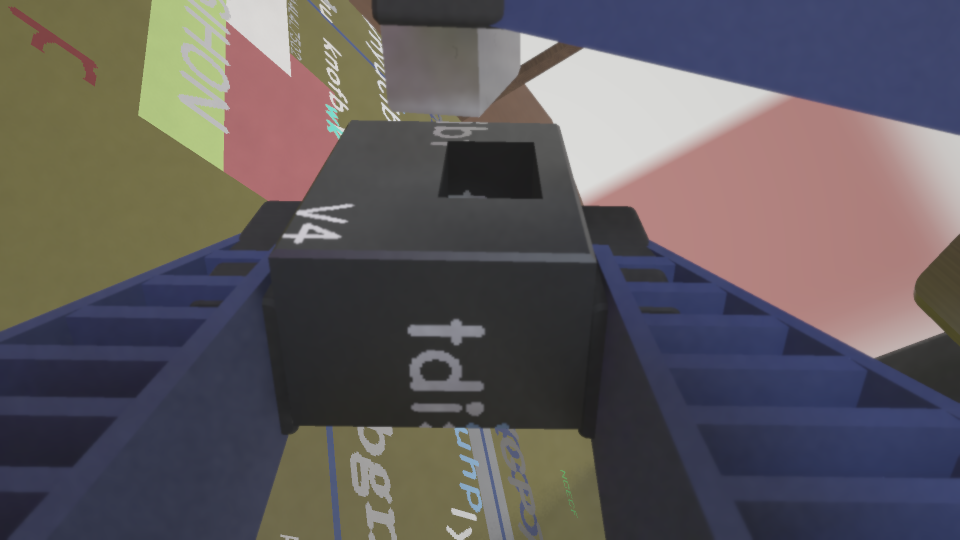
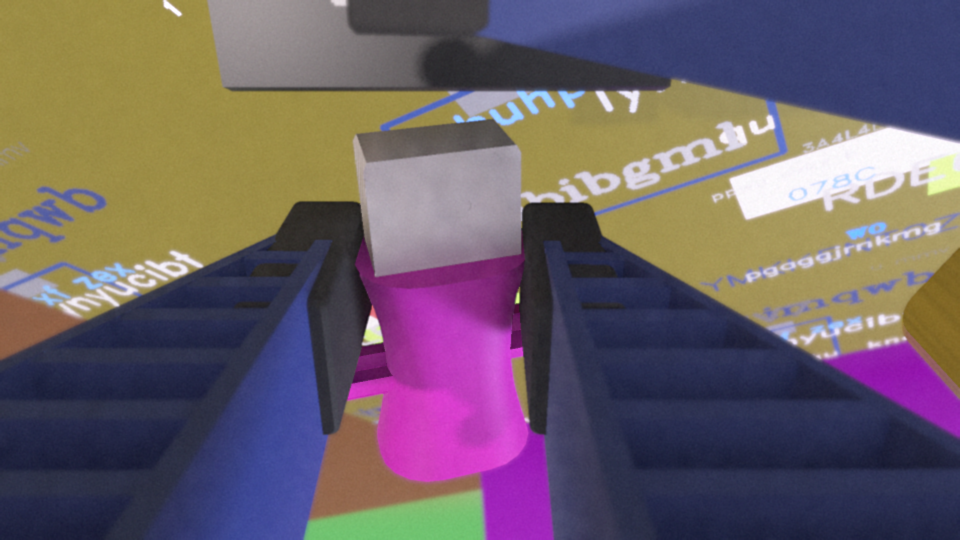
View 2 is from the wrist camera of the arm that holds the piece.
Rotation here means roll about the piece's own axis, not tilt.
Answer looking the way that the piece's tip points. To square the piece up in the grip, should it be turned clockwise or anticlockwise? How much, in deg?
Anticlockwise, 15°
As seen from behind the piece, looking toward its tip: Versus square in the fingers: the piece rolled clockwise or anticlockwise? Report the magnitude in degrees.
Clockwise, 15°
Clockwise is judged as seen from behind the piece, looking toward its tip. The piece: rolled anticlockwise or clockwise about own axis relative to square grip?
Clockwise
